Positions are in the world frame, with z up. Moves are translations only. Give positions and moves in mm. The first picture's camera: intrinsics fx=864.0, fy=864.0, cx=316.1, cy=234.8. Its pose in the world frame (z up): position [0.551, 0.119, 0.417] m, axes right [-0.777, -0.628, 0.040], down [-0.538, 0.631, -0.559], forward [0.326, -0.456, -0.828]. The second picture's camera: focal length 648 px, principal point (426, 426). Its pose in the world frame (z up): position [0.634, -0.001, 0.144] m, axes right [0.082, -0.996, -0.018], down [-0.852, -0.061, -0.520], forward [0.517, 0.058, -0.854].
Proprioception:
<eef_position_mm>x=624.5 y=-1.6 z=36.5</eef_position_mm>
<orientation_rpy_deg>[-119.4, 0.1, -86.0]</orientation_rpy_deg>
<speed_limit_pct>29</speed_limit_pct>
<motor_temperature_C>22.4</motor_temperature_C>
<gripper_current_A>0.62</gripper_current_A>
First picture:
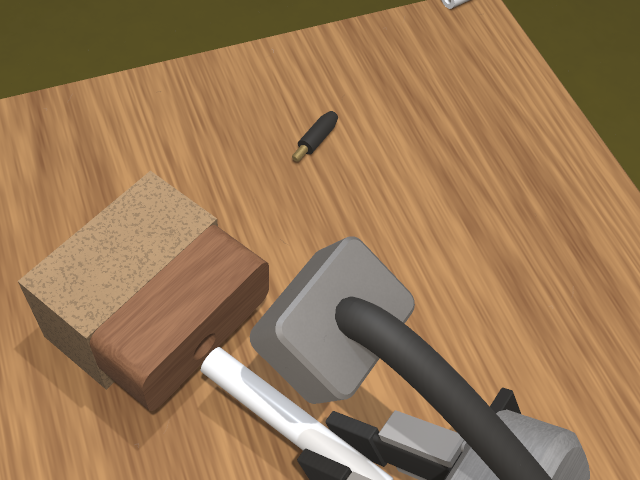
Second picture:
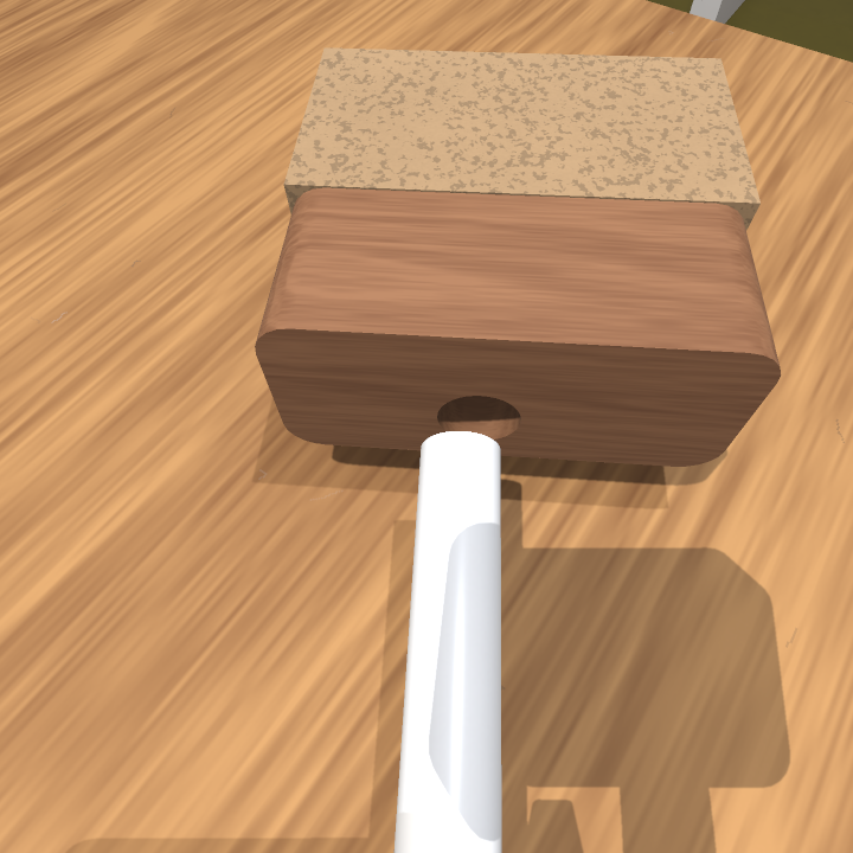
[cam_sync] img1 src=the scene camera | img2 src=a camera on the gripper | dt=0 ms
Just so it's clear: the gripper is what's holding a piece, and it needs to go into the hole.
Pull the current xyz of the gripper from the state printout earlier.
x=624.5 y=-1.6 z=36.5
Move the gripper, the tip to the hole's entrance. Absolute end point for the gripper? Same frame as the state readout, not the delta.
x=631.4 y=-4.6 z=36.6
